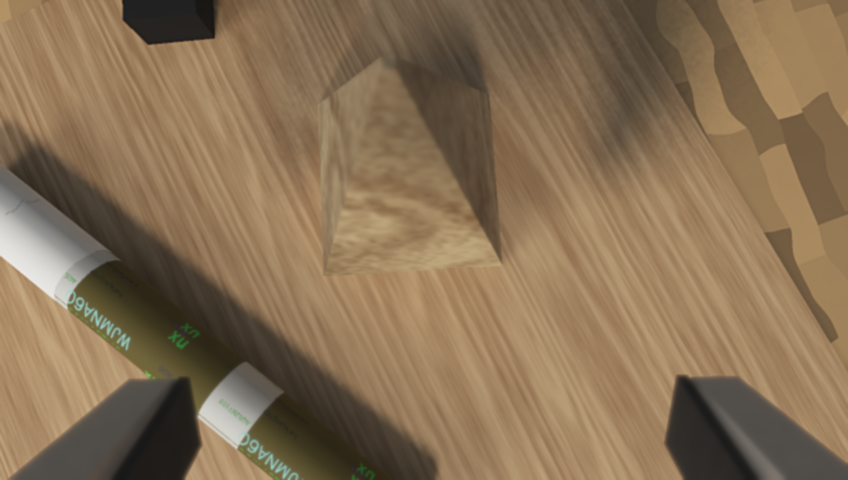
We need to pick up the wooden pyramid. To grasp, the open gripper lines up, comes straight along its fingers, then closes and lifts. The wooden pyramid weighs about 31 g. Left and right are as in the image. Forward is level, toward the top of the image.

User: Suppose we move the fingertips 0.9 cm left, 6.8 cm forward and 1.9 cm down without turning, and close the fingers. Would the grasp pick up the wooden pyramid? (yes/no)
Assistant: no

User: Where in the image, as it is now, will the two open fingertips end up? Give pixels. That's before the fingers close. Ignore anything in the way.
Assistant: [207, 38] and [565, 34]

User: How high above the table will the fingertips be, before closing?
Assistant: 4.1 cm
